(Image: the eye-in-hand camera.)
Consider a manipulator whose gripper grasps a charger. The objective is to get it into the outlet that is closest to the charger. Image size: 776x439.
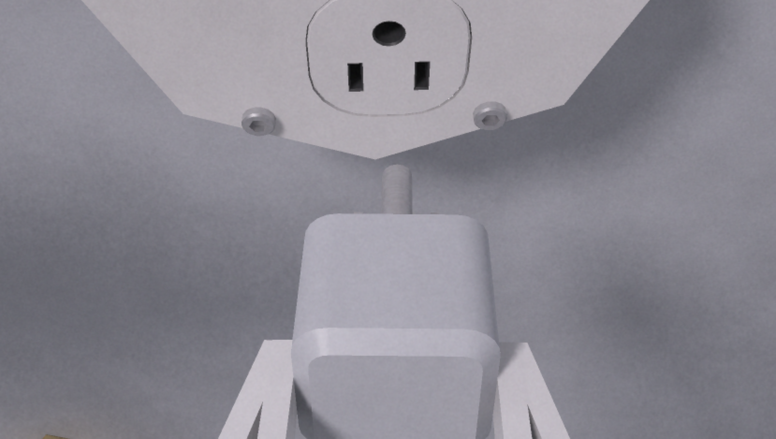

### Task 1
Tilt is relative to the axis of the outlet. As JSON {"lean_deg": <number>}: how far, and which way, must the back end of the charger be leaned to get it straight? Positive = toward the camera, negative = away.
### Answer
{"lean_deg": -12.5}
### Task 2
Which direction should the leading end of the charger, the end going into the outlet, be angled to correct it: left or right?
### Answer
left
